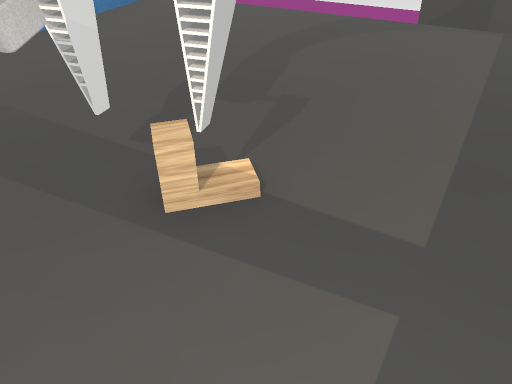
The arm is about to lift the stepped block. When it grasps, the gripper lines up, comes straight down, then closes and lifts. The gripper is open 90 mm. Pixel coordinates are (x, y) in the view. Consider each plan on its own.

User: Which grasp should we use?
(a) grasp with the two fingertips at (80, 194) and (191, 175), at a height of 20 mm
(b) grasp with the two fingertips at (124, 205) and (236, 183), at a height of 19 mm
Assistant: (b)
